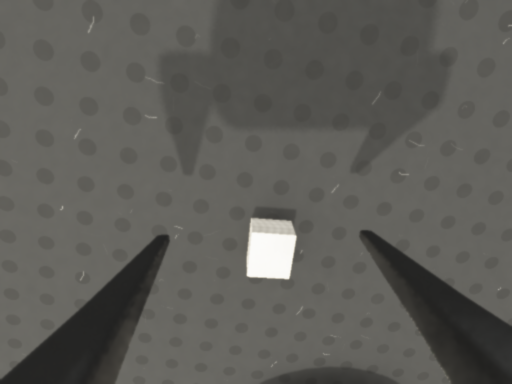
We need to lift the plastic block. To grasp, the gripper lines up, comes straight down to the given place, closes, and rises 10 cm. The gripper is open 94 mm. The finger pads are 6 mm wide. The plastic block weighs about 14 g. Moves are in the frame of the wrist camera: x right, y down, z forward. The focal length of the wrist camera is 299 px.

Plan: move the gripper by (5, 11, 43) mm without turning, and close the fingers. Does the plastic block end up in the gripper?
Yes.
